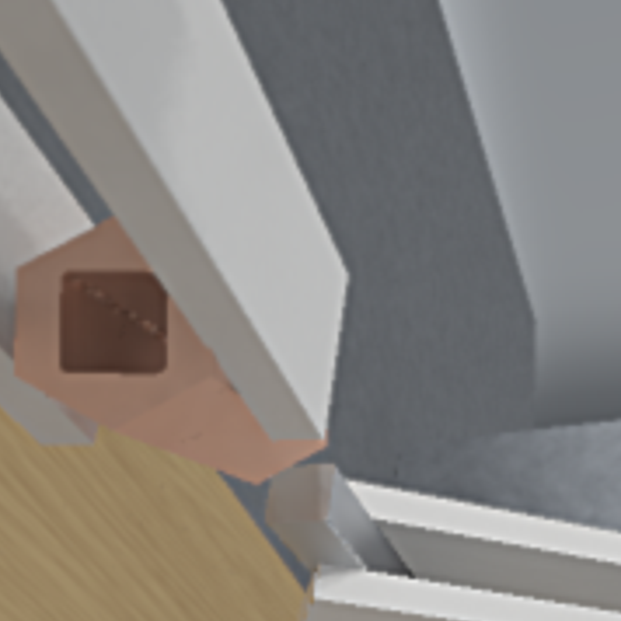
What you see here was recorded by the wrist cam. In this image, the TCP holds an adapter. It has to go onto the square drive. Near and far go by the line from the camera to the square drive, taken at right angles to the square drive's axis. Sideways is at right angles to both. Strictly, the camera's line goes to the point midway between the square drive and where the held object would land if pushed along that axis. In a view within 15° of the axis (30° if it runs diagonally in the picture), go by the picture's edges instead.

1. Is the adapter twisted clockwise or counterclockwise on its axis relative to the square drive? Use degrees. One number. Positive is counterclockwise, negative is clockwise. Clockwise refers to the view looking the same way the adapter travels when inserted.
0

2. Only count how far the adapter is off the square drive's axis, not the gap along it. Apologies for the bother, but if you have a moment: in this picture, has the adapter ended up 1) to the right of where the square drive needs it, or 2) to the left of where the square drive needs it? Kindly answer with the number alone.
1

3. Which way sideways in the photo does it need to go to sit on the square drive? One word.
left

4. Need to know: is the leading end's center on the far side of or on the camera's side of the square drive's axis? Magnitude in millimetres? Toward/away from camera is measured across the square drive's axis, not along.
far side, 2.5 mm

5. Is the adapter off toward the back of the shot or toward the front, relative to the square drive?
Toward the back

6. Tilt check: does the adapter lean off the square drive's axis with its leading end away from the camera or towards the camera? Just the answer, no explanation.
away
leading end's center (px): [258, 408]
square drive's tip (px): [300, 493]
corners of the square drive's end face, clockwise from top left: [273, 466], [335, 463], [327, 520], [263, 523]
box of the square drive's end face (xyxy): [263, 463, 335, 523]
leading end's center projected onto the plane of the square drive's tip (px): [302, 465]
